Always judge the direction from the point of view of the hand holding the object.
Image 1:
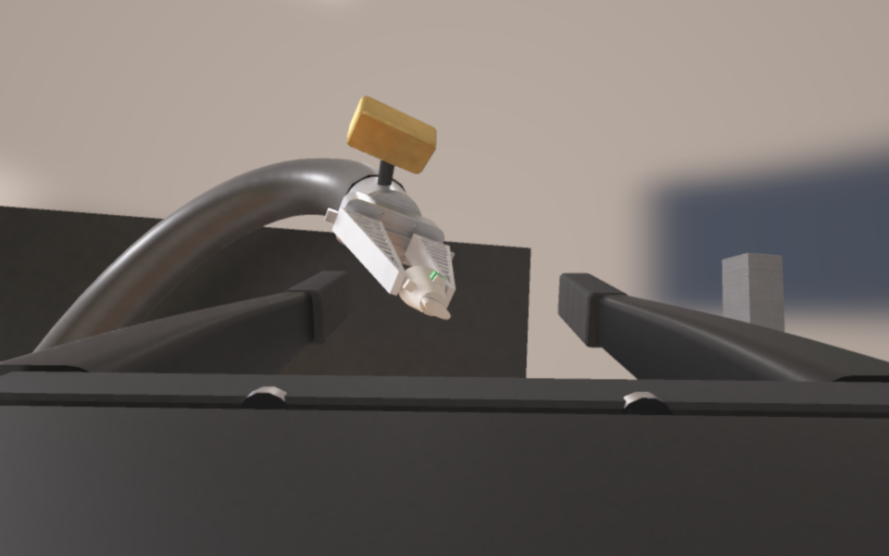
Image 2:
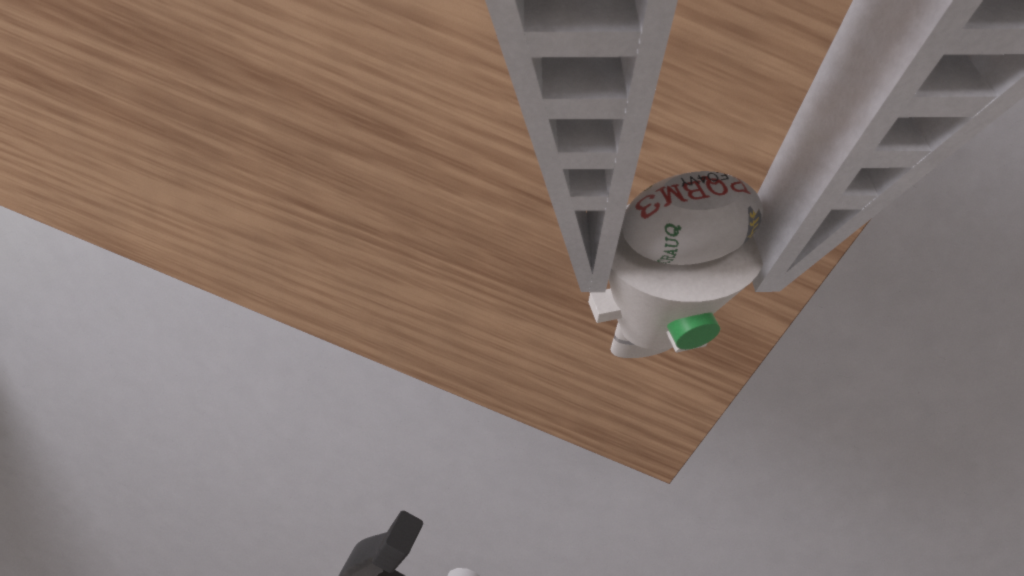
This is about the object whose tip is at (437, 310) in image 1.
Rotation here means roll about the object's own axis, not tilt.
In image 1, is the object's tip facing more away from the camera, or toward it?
toward

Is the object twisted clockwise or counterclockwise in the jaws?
counterclockwise

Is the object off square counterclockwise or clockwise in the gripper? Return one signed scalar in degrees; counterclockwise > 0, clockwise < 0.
14
